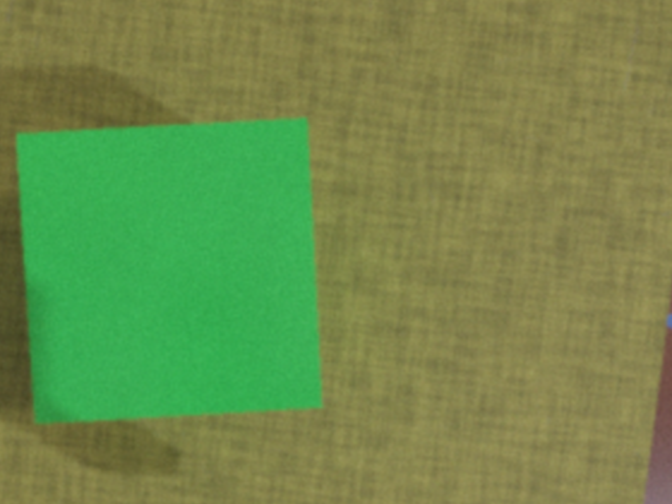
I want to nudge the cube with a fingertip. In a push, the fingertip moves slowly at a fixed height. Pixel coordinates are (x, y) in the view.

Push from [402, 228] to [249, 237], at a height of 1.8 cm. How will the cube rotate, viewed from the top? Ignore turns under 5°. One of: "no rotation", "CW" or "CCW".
CCW
